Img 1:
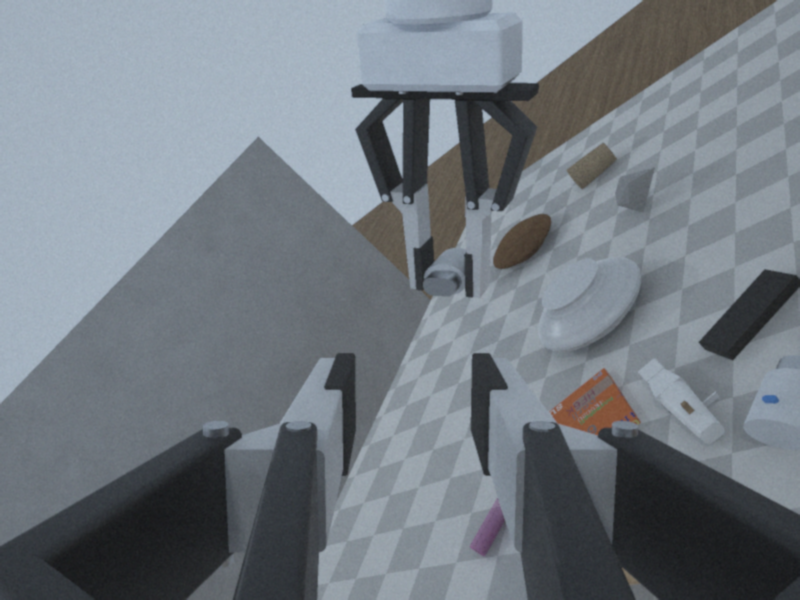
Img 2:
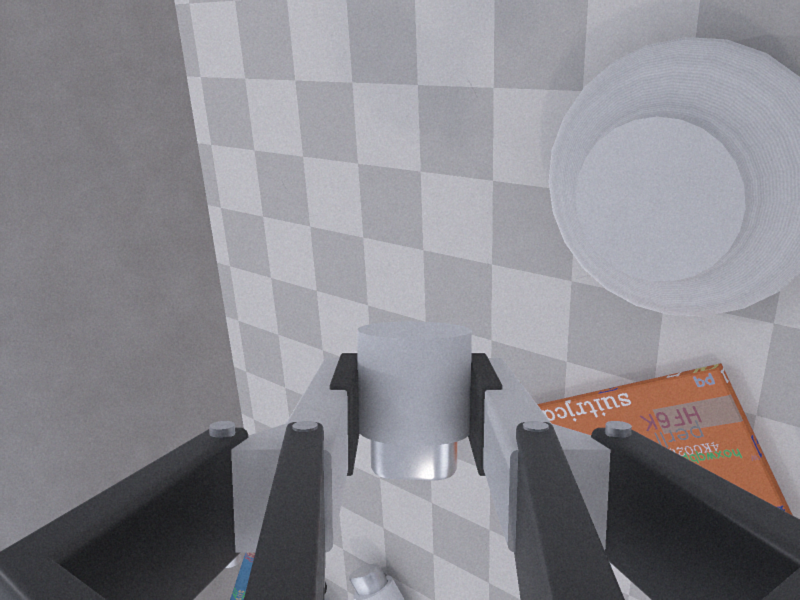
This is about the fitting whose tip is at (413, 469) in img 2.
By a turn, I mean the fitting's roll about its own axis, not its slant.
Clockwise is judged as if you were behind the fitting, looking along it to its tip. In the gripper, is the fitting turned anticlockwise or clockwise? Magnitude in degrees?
Clockwise, 5°
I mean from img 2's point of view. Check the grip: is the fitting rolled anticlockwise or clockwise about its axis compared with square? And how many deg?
Clockwise, 5°
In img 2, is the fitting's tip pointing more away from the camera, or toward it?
Away
